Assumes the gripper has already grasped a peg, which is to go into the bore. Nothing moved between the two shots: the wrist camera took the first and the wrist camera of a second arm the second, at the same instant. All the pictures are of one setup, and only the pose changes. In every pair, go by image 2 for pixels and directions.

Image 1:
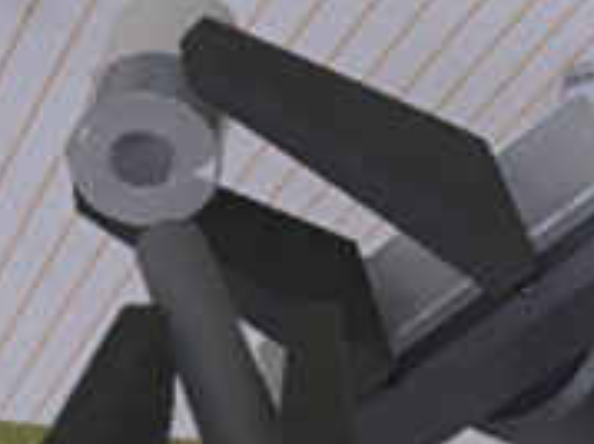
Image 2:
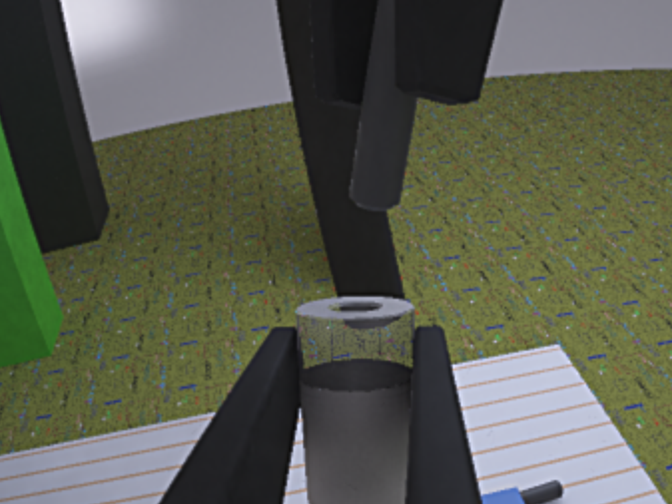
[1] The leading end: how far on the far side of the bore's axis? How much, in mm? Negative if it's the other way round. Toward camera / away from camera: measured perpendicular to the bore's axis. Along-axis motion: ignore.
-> -5
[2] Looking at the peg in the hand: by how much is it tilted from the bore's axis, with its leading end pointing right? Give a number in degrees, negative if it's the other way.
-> -8
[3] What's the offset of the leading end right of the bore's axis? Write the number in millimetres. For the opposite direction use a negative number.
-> 4
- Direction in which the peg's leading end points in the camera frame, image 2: [-0.17, 0.80, 0.57]

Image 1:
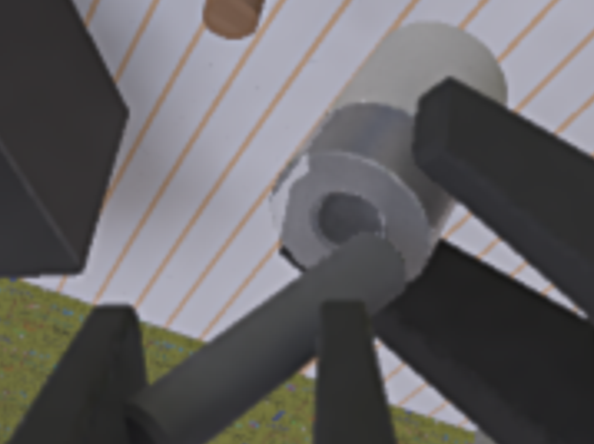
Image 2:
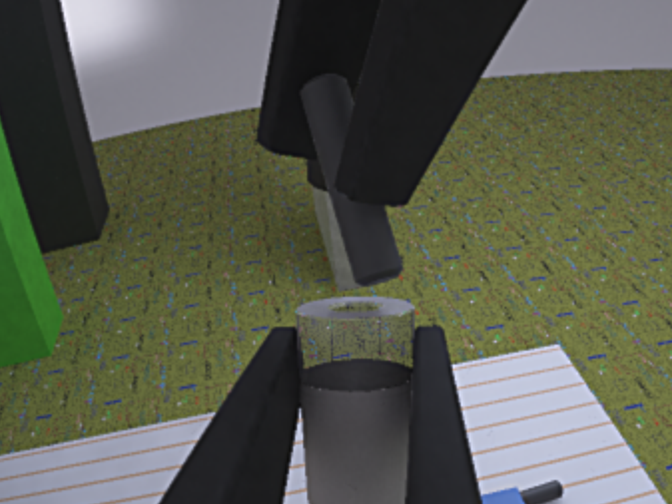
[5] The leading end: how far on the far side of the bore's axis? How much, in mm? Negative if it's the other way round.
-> -6
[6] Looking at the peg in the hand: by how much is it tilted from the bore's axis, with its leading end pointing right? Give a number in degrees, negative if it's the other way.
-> 15
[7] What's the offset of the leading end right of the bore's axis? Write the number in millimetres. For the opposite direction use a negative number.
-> 5
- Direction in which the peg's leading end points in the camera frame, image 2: [0.29, 0.96, 0.05]

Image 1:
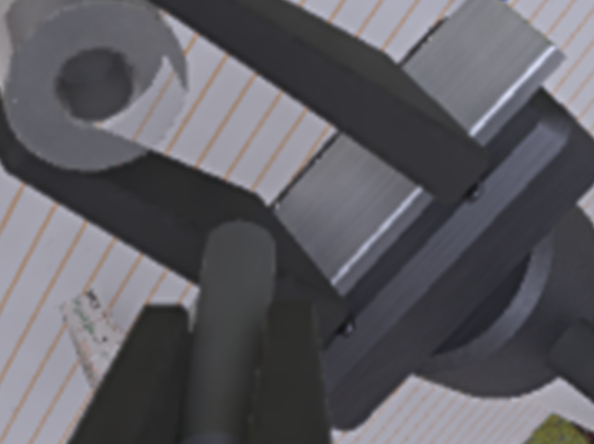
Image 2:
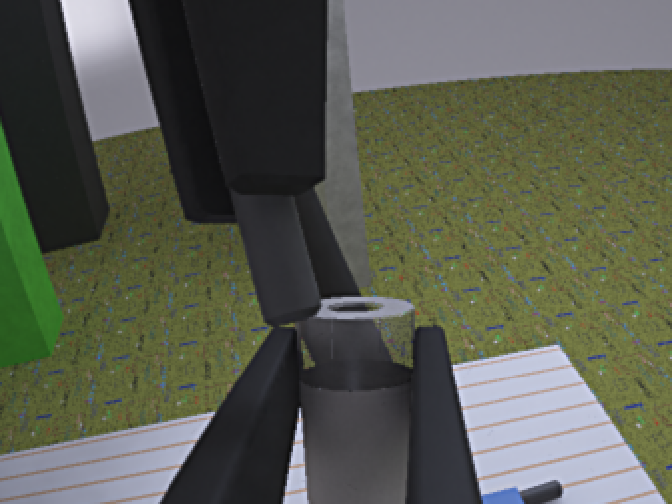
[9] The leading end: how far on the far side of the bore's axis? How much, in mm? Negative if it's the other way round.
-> -29
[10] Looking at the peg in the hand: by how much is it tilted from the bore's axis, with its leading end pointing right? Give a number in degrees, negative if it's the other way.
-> 13
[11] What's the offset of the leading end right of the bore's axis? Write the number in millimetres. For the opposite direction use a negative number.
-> -11
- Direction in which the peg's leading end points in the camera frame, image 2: [0.27, 0.96, 0.07]
